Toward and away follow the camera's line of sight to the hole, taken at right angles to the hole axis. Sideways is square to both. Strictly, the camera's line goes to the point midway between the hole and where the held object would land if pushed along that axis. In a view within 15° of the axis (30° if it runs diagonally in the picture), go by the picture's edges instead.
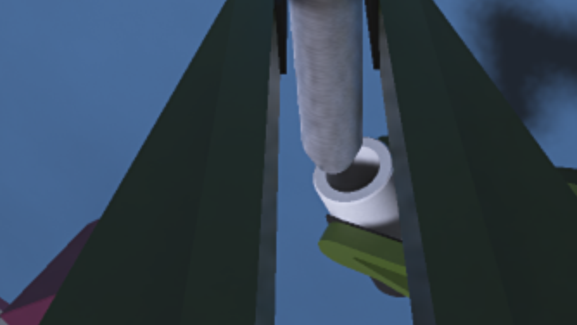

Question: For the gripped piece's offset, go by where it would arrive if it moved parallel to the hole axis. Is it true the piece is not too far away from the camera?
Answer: Yes

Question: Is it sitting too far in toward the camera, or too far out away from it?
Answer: Too far in toward the camera

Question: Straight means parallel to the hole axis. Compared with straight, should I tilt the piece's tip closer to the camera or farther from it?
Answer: Closer to the camera.

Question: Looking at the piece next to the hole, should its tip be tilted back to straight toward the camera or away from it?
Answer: Its tip should be tilted back toward the camera.

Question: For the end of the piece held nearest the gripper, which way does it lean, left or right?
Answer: right

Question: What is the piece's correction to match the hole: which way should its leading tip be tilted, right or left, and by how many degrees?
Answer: Right, 13 degrees

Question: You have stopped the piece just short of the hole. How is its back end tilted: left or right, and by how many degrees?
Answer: Right, 13°
